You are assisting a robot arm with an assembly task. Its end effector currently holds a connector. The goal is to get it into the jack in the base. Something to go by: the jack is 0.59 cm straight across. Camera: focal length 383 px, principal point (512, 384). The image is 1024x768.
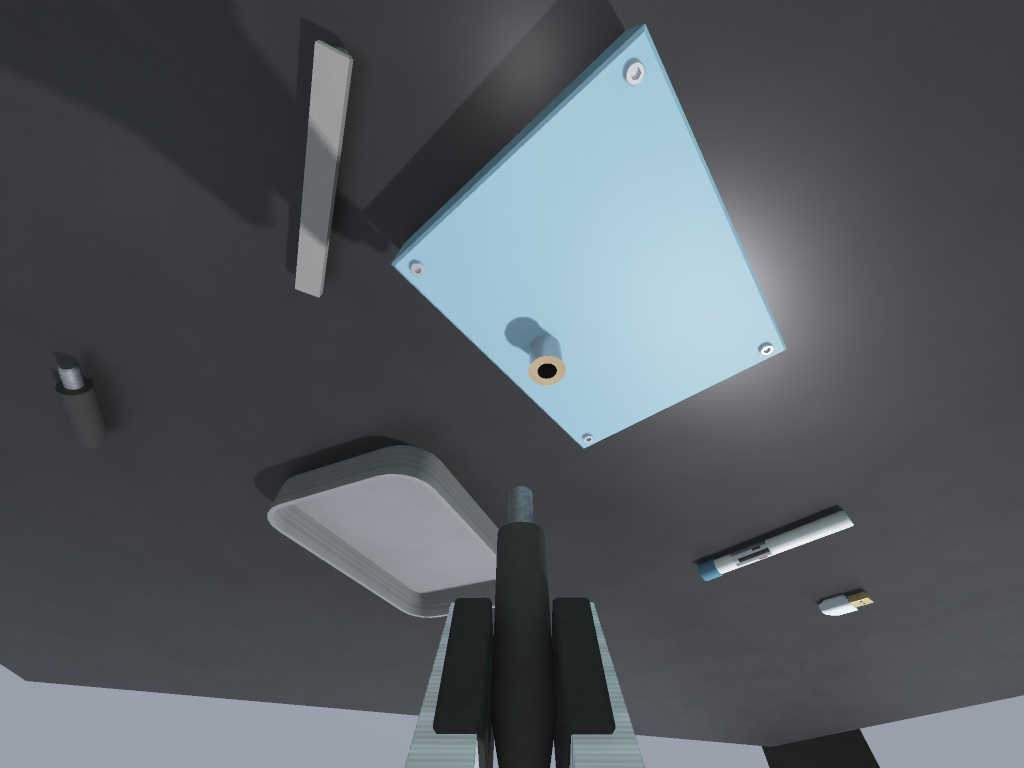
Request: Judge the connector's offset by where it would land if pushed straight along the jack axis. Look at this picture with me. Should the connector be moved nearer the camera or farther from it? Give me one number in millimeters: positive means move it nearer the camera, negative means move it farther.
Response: +6.4 mm

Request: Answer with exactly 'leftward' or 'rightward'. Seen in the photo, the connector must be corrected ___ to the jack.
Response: rightward

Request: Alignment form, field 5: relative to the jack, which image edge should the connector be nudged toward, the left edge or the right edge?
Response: Right edge

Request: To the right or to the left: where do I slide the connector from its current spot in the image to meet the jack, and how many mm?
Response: To the right, 8.8 mm
